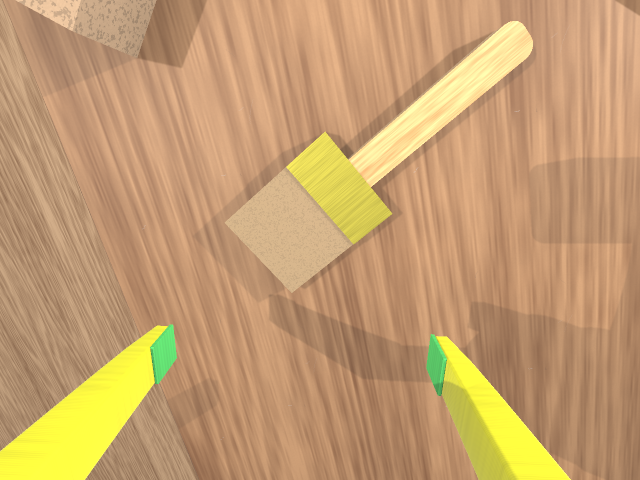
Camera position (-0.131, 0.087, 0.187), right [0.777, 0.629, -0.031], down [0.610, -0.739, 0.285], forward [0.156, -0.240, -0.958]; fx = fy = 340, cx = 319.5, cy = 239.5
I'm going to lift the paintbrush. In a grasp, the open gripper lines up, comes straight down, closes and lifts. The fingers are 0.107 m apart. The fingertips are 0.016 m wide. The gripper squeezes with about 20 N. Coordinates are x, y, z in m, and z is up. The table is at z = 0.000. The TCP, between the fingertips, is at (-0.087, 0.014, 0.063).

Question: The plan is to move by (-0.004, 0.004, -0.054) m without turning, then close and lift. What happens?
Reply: It slips out as the fingers close.

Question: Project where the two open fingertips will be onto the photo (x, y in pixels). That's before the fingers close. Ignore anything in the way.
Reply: (214, 279) and (401, 286)

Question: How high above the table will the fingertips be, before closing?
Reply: 0.009 m

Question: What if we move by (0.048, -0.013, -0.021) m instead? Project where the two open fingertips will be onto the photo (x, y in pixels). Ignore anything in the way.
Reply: (258, 387) and (467, 396)

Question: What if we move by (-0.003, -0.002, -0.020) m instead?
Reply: (185, 316) and (408, 324)

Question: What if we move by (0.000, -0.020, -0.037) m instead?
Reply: (186, 327) and (383, 335)
